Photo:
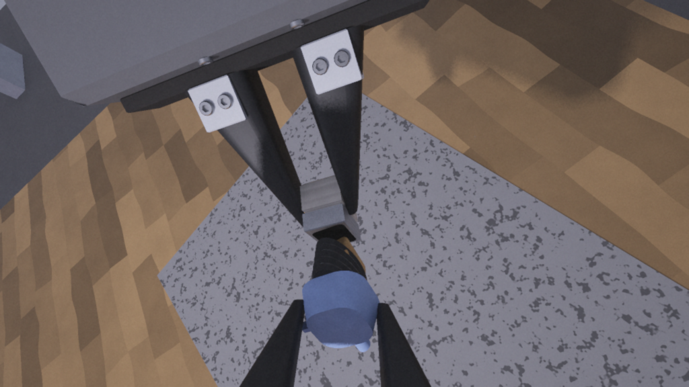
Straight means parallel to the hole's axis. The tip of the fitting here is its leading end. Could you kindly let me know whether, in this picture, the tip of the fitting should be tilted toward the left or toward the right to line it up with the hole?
The tip should be tilted toward the left.
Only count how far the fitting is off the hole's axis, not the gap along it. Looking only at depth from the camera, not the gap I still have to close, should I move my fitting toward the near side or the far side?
Toward the near side.
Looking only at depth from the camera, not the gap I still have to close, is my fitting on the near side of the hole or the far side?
It's on the far side.
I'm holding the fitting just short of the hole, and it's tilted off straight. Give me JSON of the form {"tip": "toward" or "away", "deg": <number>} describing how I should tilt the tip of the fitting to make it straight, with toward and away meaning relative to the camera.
{"tip": "toward", "deg": 28}
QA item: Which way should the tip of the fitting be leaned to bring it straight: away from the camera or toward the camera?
The tip should be leaned 28° toward the camera.
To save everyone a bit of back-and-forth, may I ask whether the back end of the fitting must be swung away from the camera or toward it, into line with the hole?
Away
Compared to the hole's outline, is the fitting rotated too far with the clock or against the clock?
against
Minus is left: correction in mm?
-3 mm
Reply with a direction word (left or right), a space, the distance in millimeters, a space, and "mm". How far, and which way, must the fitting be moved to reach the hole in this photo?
left 3 mm
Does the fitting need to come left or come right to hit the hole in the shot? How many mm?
Left, 3 mm
